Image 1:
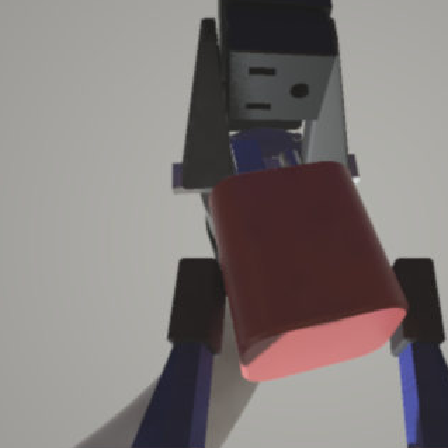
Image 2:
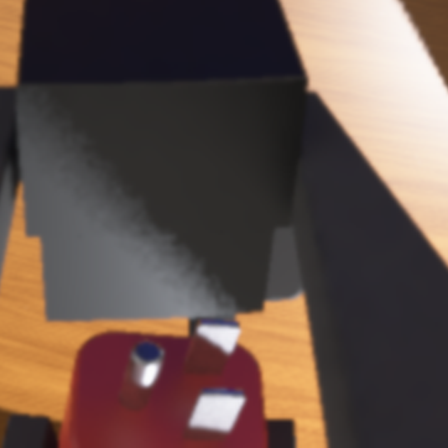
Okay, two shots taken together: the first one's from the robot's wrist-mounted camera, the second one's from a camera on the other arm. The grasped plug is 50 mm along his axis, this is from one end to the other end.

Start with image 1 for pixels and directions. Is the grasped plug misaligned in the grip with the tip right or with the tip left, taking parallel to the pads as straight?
Left

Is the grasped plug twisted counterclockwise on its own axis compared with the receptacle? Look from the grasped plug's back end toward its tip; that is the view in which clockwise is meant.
Yes

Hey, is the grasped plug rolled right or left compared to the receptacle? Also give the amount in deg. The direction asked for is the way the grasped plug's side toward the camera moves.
Left, 4°

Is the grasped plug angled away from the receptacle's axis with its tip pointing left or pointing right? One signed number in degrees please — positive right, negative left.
-8

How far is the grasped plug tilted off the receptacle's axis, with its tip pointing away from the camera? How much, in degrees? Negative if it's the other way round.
7

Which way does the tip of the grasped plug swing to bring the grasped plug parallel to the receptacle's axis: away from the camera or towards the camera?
Towards

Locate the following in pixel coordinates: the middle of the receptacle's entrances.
(279, 90)

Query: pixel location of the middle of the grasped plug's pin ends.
(264, 157)

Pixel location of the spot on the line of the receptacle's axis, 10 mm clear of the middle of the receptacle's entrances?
(283, 118)

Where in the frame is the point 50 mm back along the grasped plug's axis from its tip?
(322, 346)

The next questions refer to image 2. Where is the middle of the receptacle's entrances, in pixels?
(148, 254)

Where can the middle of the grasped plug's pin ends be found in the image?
(187, 354)

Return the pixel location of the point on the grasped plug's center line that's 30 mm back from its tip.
(157, 437)

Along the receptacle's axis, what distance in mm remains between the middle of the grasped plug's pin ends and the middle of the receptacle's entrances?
22.9 mm

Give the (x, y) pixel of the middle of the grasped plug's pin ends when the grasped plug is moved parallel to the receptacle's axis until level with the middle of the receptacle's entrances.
(194, 251)

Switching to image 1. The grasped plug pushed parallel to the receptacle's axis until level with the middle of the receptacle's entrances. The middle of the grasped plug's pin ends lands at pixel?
(257, 89)

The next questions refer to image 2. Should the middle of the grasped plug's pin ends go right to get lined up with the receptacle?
No

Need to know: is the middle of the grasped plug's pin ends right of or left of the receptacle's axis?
Right
